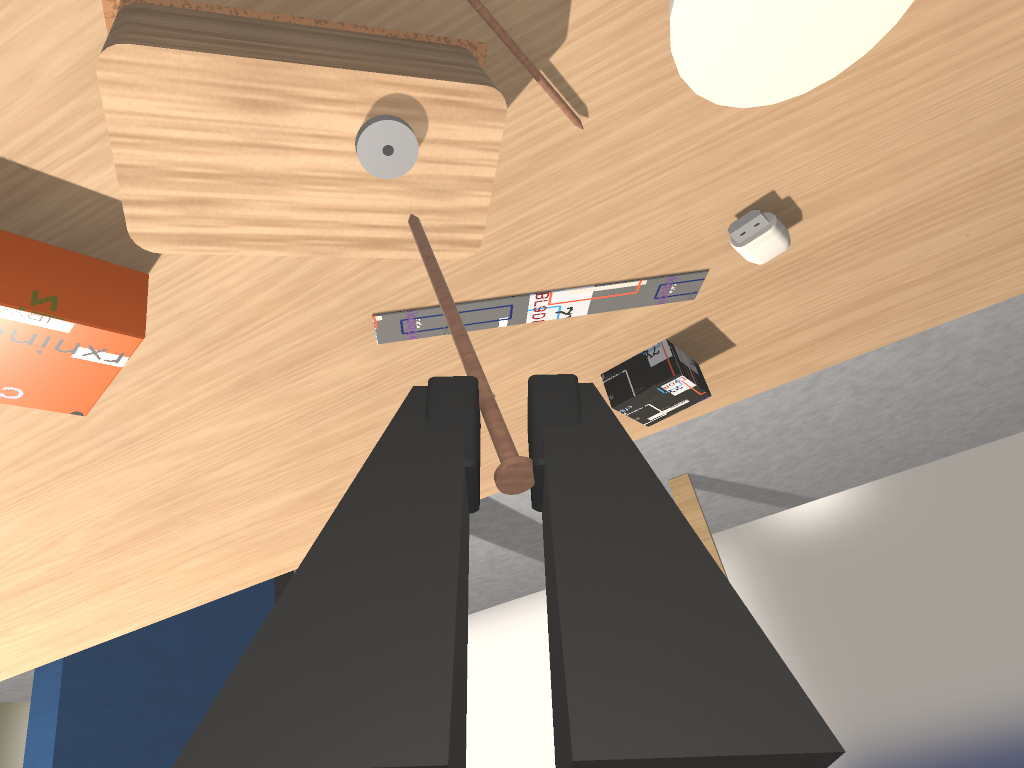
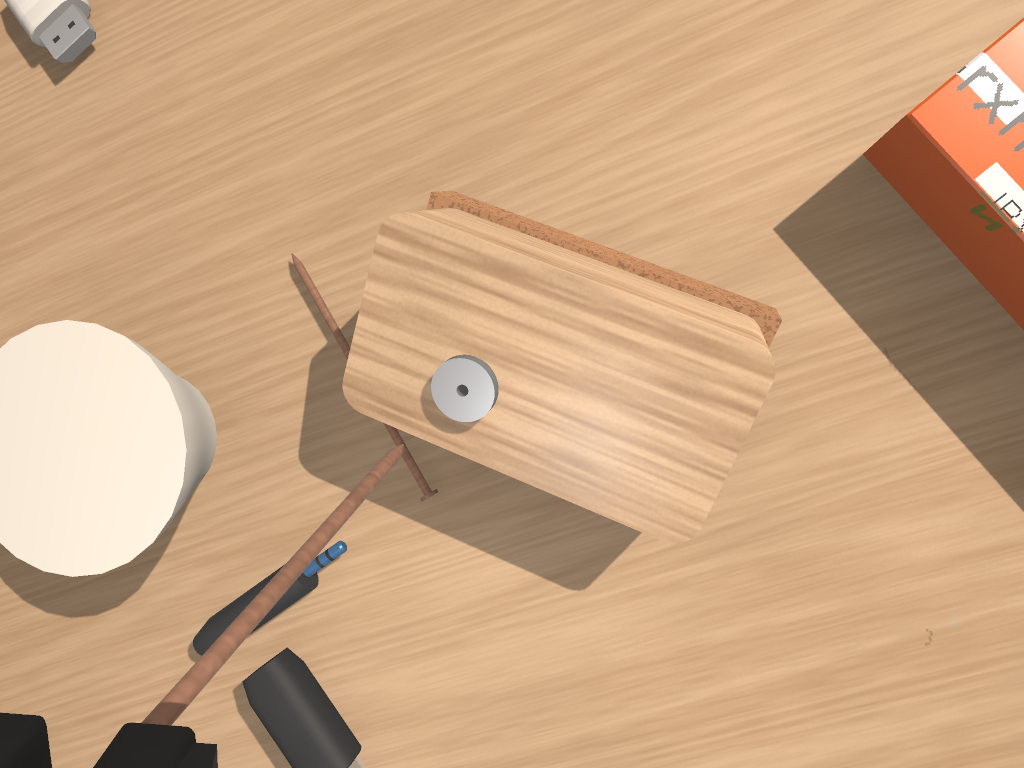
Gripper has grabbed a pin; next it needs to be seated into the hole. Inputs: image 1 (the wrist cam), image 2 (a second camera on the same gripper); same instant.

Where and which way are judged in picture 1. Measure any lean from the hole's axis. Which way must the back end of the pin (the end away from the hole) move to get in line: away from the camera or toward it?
Away from the camera
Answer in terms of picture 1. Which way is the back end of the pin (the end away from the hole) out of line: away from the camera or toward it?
Toward it
